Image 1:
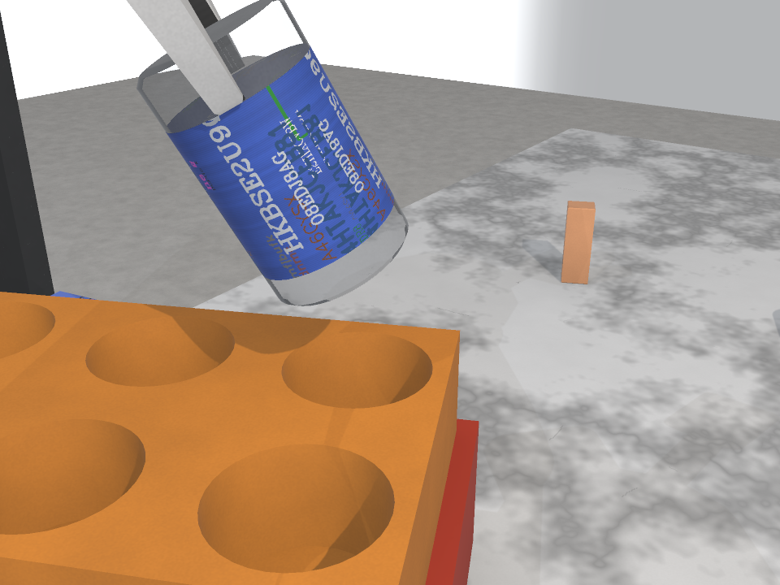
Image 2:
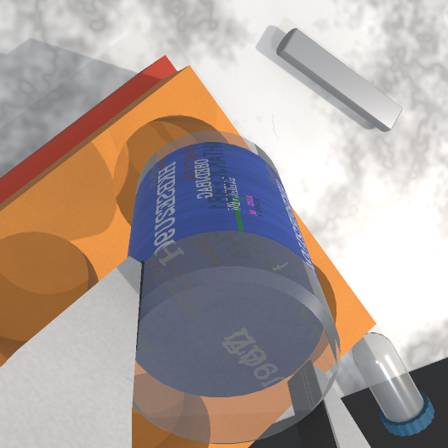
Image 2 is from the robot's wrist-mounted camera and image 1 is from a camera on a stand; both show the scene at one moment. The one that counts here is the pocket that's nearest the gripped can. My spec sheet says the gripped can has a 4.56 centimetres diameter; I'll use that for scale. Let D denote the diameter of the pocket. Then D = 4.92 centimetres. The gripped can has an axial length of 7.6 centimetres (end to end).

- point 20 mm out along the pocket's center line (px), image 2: [194, 182]
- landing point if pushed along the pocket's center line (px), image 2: [176, 189]
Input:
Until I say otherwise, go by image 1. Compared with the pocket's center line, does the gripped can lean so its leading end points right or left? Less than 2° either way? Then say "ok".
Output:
right
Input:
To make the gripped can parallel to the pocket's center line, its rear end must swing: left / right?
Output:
right
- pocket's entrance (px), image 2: [178, 180]
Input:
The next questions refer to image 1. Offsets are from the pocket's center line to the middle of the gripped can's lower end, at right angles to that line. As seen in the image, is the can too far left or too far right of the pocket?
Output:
Too far left
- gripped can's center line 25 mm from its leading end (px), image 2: [213, 237]
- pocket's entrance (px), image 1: [357, 366]
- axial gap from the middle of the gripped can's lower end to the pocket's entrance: 38.0 mm
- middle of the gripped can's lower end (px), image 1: [344, 261]
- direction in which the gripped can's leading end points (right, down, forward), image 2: [0.00, -0.41, 0.91]
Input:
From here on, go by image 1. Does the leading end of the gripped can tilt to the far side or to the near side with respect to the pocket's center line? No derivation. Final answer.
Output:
far side
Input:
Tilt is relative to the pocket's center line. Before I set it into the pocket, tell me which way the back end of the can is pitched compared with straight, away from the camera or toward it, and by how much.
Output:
Toward the camera by 4°
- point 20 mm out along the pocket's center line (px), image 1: [356, 312]
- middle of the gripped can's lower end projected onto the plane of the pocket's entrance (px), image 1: [347, 369]
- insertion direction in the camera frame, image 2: [-0.26, -0.01, 0.96]
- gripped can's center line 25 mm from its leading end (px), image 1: [303, 194]
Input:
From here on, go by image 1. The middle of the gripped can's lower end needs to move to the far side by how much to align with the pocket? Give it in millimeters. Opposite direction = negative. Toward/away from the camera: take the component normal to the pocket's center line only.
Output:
1.7
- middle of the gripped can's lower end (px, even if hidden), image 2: [208, 196]
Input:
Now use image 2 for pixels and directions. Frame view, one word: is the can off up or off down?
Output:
down
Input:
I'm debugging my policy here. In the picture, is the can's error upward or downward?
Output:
Downward
